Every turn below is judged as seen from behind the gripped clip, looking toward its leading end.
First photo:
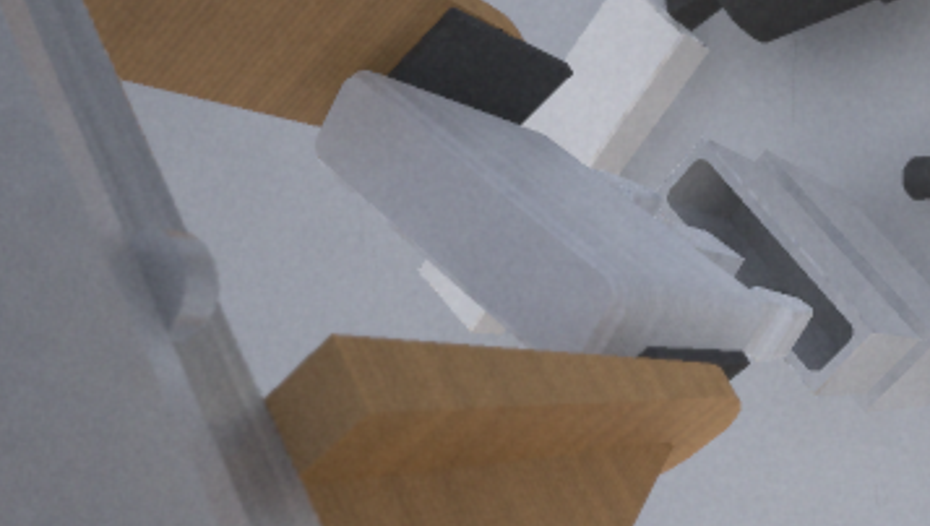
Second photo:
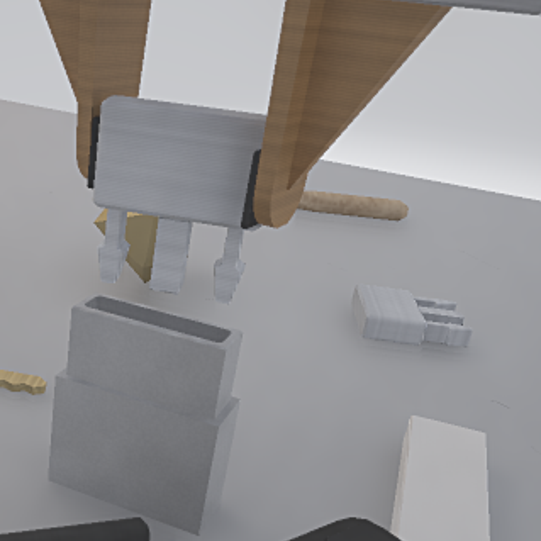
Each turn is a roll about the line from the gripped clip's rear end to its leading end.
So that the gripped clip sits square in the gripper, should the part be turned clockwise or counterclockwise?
clockwise
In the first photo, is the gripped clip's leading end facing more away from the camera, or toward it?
away
